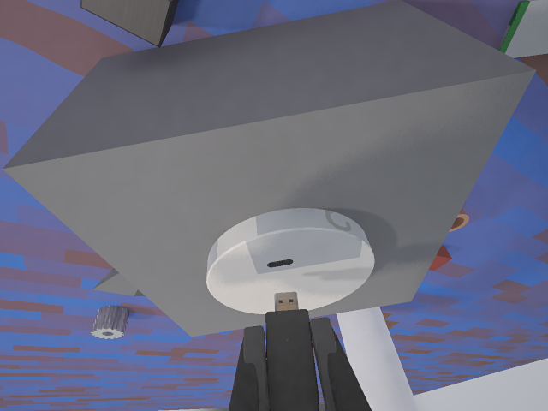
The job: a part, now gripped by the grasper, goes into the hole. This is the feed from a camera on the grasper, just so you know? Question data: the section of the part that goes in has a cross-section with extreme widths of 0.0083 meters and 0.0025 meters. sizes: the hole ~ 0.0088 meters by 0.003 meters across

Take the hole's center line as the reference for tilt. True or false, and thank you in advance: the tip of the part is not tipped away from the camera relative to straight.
True
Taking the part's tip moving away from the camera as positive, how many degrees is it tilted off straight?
-3°
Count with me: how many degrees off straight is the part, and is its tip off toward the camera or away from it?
3 degrees, toward the camera.
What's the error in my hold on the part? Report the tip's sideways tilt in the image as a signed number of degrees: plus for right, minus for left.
4°
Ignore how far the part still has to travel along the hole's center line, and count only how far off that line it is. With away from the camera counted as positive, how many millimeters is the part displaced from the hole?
7.5 mm
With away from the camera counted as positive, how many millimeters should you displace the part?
-7.5 mm
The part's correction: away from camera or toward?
Toward the camera.
